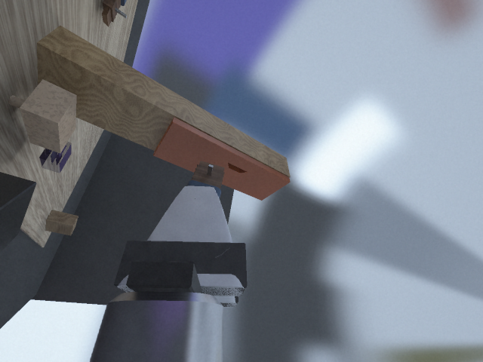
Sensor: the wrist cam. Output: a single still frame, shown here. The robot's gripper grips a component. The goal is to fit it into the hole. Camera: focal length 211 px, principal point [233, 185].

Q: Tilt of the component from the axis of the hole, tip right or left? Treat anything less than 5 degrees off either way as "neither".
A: right
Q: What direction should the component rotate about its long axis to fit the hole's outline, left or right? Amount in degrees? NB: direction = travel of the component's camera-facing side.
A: 23 degrees right
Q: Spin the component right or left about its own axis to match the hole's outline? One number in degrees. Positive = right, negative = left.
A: 23
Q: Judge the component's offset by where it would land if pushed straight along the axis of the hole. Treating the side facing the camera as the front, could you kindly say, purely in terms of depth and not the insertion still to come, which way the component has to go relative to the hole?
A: Toward the back
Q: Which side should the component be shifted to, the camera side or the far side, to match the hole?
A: The far side, 20 mm.
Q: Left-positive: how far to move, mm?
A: -18 mm
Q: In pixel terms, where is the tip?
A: [212, 166]
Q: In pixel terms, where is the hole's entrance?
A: [235, 169]
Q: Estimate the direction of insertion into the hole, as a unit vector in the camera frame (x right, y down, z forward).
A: [0.00, -0.81, 0.59]
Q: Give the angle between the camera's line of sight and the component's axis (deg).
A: 45
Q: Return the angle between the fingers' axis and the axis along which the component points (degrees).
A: 11
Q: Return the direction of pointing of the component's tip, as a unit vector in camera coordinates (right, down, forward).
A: [0.16, -0.73, 0.67]
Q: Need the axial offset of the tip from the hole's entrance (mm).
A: 15
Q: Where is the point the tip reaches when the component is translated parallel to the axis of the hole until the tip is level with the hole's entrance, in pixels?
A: [213, 151]
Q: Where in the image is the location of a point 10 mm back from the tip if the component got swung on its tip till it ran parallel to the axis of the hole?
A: [211, 176]
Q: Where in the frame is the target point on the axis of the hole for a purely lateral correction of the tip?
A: [236, 183]
